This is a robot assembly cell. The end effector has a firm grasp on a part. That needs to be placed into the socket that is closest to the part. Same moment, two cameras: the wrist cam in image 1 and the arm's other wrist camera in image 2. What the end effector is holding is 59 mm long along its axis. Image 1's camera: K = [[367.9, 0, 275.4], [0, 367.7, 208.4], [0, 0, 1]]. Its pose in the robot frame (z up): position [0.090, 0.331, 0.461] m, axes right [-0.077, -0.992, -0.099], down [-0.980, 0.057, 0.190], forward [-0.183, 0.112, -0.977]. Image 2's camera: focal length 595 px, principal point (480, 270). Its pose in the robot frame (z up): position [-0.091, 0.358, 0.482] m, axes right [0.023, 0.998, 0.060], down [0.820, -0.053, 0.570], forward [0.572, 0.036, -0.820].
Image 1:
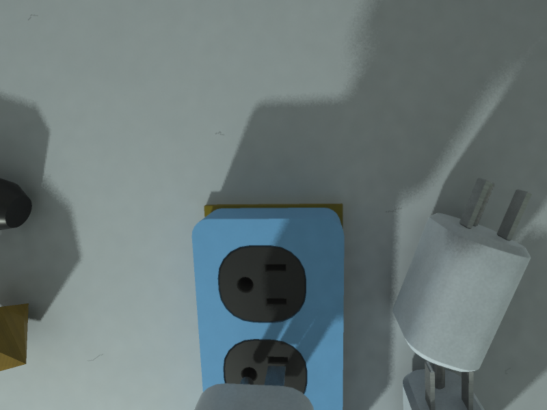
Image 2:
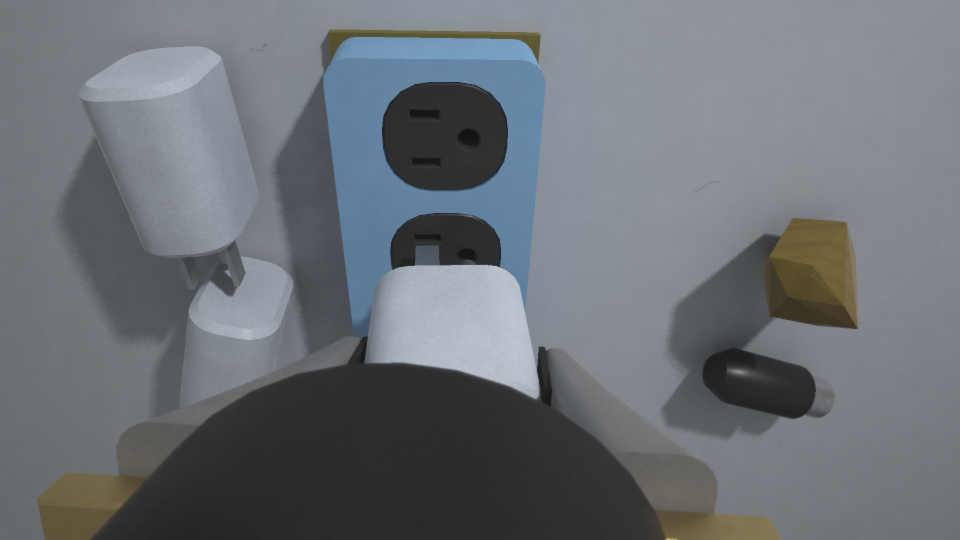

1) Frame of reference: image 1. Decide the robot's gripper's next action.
It's lined up and straight, so push it straight in.
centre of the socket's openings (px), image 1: (264, 375)
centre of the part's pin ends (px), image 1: (263, 382)
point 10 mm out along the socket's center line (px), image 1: (261, 393)
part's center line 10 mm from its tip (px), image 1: (259, 401)
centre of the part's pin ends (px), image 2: (446, 265)
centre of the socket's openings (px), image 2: (446, 257)
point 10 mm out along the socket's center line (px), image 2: (446, 278)
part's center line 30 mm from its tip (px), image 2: (448, 336)
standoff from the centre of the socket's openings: 4.2 mm
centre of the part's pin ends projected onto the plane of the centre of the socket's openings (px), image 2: (446, 257)
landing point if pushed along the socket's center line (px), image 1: (264, 375)
